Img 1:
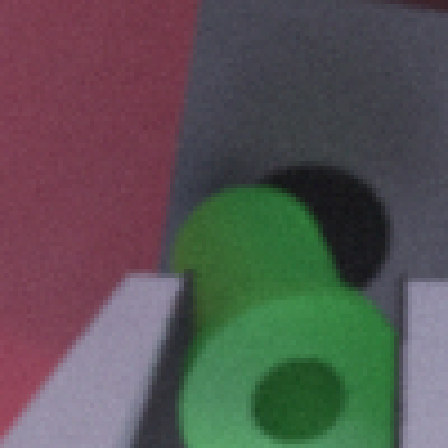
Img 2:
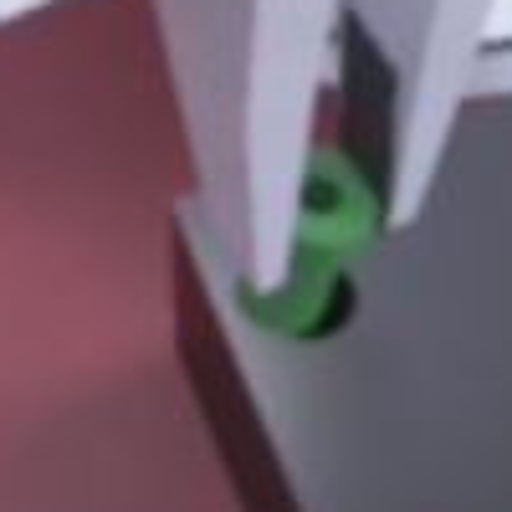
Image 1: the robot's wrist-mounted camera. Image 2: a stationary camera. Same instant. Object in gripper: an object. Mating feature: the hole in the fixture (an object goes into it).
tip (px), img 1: [246, 255]
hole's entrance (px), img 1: [313, 235]
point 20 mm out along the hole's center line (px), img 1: [294, 364]
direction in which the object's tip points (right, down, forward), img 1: [-0.24, -0.30, 0.92]
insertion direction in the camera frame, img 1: [0.01, -0.30, 0.95]
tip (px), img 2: [276, 298]
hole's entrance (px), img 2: [309, 298]
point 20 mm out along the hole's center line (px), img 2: [312, 217]
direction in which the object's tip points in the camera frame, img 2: [-0.23, 0.61, 0.75]
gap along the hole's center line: 4.0 mm
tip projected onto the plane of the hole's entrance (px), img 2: [276, 314]
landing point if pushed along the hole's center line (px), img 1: [251, 232]
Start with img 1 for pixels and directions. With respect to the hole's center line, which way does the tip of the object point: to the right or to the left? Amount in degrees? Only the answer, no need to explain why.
left, 15 degrees
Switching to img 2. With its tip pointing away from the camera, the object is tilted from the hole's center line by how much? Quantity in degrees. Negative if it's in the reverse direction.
-8
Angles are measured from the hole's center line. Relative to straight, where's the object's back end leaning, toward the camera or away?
It's leaning away from the camera.
